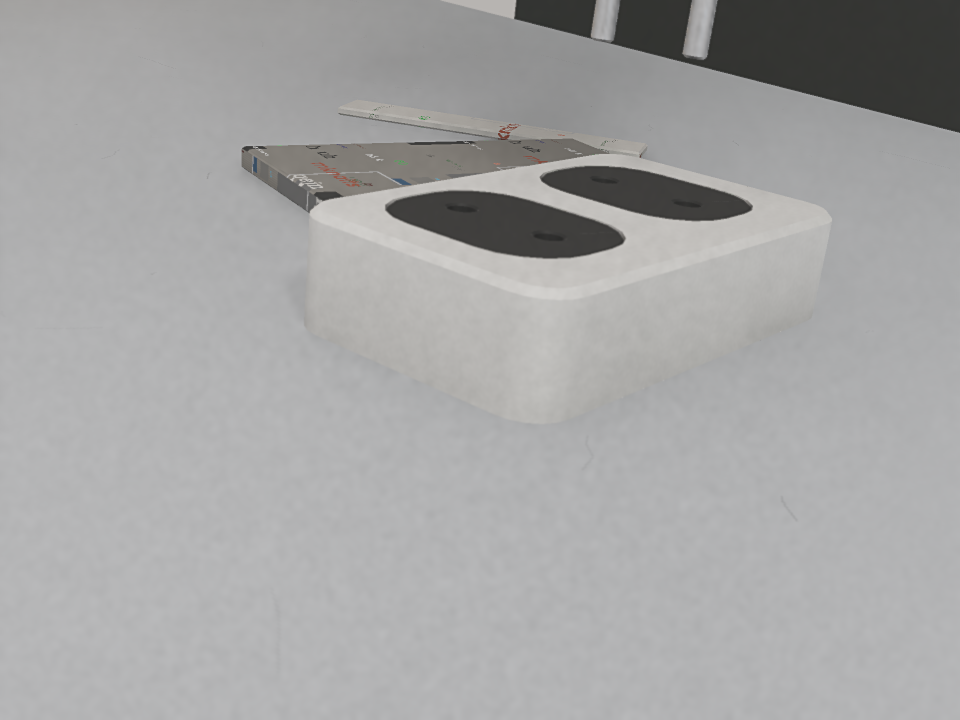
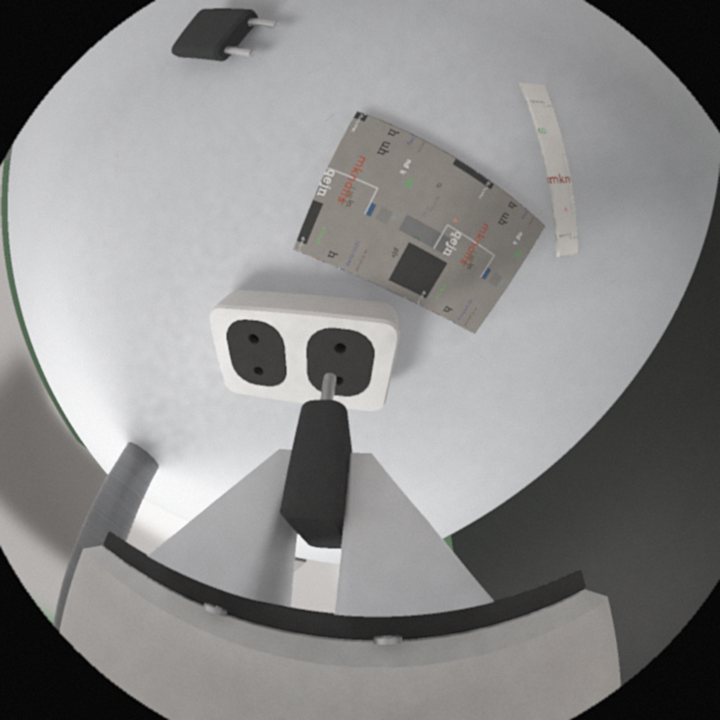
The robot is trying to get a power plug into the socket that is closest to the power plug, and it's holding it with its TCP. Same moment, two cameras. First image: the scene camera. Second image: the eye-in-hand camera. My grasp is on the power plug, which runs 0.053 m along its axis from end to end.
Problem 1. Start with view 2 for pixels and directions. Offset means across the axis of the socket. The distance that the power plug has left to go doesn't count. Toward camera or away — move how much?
4 mm away from the camera.

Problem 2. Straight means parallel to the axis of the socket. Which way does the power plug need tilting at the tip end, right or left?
Right

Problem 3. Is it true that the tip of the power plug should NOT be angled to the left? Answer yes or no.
yes

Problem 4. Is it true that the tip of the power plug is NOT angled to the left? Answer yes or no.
no

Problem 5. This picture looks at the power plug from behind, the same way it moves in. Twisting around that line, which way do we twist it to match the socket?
Clockwise.

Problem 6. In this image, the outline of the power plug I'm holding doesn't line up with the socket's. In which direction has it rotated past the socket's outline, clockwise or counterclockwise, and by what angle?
Counterclockwise, 8°.

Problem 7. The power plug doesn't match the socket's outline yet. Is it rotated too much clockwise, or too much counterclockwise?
It's rotated too much counterclockwise.
